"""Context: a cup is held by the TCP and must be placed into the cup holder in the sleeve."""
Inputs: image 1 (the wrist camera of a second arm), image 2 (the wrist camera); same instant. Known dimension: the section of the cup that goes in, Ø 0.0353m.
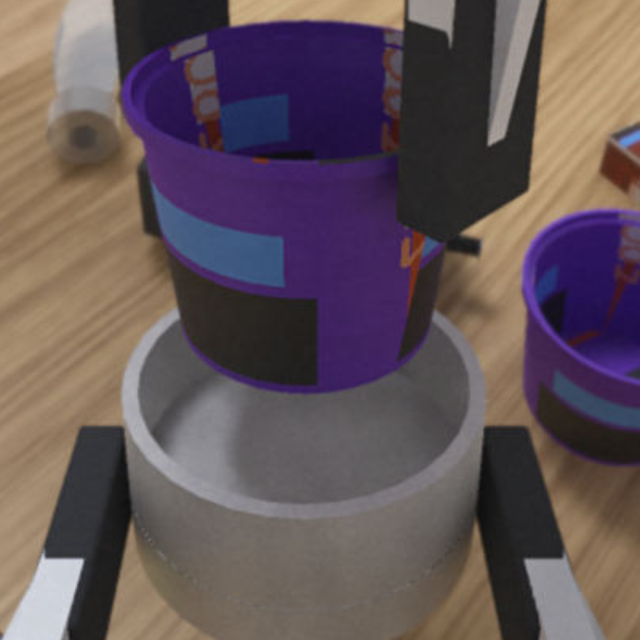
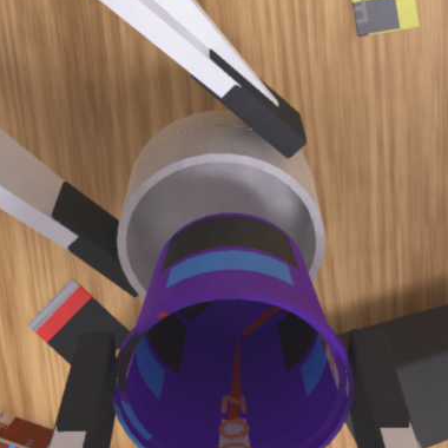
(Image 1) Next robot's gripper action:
It's lined up and straight, so push it straight in.
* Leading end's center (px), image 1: [306, 308]
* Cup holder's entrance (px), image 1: [304, 374]
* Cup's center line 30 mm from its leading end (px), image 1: [305, 116]
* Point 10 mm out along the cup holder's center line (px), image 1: [304, 316]
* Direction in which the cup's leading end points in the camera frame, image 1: [0.01, 0.92, 0.39]
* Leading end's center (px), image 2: [230, 277]
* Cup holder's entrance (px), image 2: [221, 245]
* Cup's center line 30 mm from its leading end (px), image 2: [232, 373]
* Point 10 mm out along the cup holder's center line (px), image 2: [220, 271]
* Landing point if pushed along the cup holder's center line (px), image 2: [230, 254]
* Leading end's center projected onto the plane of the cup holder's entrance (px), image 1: [306, 358]
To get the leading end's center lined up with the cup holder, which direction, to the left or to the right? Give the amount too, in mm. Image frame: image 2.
Left, 2.3 mm
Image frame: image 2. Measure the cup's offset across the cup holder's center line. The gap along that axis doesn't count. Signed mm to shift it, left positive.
2.3 mm
